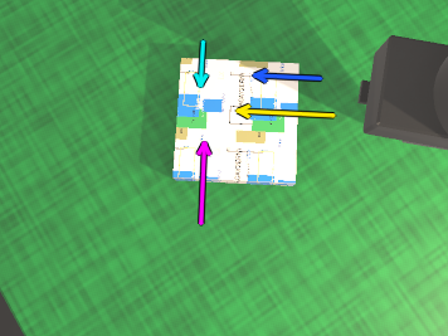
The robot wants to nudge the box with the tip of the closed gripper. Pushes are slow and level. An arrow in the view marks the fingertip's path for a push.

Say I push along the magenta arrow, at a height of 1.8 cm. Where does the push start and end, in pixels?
From [201, 223] to [204, 143]

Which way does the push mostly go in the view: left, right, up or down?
up

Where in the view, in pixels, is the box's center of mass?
[237, 121]

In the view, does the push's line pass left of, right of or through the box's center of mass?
Left of it

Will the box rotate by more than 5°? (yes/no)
yes
